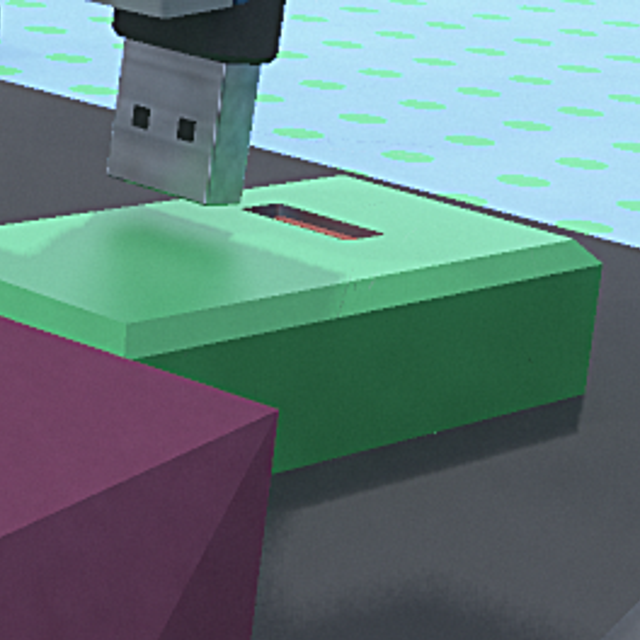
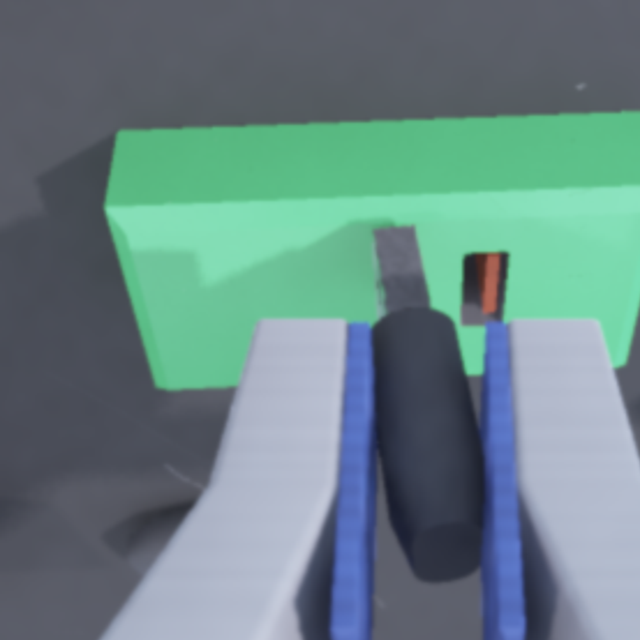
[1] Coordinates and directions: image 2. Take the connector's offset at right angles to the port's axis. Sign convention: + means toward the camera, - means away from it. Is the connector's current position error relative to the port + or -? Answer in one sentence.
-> The error is +.

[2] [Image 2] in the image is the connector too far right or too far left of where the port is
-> too far left

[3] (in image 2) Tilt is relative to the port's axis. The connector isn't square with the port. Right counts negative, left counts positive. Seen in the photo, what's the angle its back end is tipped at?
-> -5°
